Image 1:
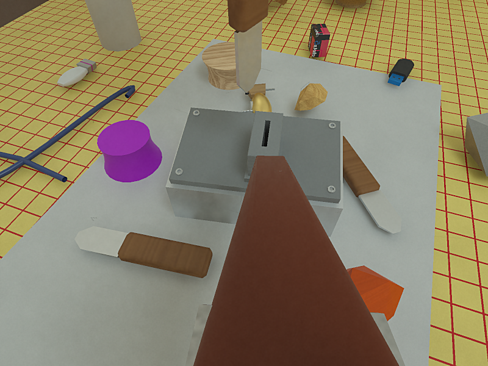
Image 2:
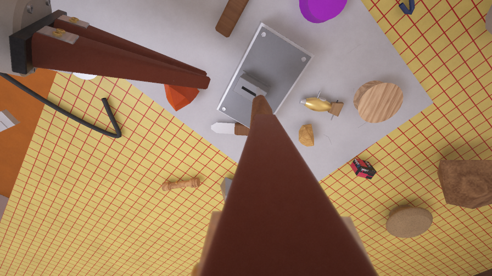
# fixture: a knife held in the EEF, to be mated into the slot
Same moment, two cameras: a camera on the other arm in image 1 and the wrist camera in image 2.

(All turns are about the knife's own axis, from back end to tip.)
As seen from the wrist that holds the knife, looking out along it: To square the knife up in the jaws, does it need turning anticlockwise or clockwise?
clockwise
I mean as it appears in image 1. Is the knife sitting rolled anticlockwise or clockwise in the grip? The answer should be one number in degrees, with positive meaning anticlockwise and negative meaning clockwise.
31
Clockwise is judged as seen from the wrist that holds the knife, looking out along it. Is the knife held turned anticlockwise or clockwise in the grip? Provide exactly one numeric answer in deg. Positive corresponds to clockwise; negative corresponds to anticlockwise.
-31
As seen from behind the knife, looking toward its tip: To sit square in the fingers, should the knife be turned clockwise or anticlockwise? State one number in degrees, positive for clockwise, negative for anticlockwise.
31
